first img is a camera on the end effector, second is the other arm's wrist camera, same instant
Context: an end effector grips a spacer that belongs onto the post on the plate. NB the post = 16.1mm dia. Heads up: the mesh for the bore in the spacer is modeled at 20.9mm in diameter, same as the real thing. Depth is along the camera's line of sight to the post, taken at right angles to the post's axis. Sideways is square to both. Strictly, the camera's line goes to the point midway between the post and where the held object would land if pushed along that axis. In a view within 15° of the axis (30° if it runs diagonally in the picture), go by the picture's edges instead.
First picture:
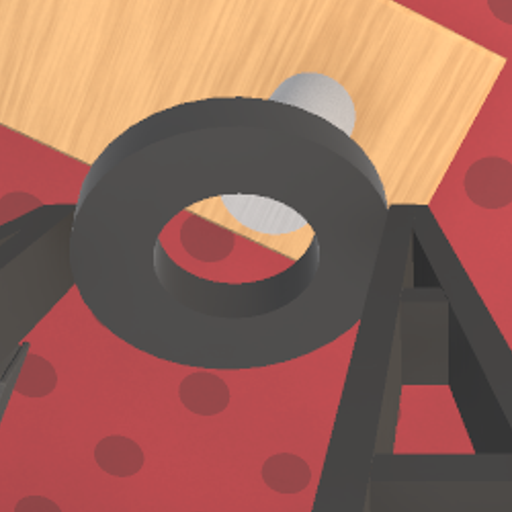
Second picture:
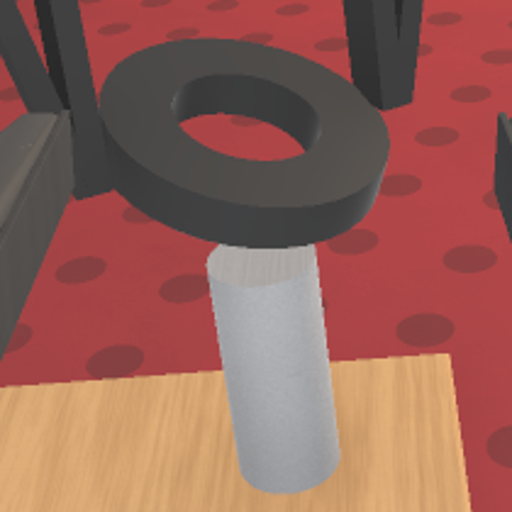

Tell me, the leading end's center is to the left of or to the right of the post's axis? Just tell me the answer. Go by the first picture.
left
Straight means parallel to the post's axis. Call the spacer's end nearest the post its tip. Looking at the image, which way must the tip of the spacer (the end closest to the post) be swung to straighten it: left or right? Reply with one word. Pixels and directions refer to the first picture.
right
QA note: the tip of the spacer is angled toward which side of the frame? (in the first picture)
Left
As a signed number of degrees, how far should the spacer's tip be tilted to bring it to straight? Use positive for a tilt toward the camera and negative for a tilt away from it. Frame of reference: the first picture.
-7°
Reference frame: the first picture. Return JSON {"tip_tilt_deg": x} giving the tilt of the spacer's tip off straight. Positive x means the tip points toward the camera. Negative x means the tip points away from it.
{"tip_tilt_deg": 7}
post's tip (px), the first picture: (271, 185)
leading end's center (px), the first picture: (237, 225)
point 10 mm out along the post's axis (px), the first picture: (256, 210)
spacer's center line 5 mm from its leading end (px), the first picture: (237, 248)
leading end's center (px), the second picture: (238, 156)
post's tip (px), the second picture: (261, 257)
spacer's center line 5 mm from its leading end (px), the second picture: (244, 127)
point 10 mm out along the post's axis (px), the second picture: (252, 197)
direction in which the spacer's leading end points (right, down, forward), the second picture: [-0.21, 0.83, 0.52]
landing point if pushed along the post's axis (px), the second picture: (252, 257)
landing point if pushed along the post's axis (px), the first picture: (264, 181)
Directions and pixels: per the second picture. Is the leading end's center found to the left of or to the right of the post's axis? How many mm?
1 mm left
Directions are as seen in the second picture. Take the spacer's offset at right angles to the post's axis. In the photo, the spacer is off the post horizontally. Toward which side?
The left side
